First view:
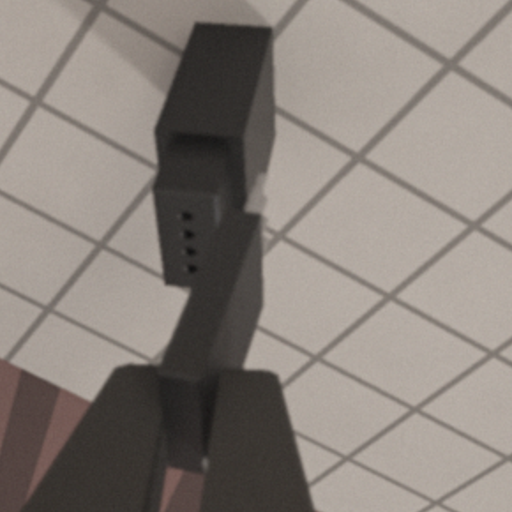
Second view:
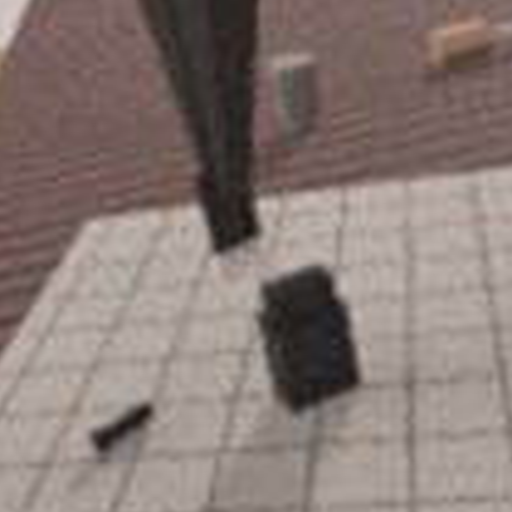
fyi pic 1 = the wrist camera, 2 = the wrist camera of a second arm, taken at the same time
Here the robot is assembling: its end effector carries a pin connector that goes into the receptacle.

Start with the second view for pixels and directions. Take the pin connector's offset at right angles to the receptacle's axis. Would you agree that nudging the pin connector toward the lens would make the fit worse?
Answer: No
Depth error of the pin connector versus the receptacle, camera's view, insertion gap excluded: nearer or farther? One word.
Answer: farther
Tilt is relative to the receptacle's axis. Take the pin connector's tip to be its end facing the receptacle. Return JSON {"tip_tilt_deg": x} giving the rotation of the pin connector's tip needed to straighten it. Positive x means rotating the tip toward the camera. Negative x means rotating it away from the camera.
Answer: {"tip_tilt_deg": 6}
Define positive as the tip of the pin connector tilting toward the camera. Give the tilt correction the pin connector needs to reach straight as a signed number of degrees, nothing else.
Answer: 6
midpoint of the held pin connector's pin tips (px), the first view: [263, 208]
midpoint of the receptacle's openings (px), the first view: [189, 243]
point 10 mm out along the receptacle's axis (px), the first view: [172, 300]
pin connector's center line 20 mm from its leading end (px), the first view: [220, 324]
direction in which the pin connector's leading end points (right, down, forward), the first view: [0.21, -0.50, 0.84]
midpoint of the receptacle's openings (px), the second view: [295, 277]
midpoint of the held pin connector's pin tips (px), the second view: [245, 270]
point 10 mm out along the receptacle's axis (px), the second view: [289, 246]
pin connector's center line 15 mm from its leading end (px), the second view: [233, 226]
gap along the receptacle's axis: 2 mm
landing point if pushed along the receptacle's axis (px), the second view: [246, 277]
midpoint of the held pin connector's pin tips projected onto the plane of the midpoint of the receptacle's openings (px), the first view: [266, 196]
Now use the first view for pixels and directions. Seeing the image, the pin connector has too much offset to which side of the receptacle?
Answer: The right
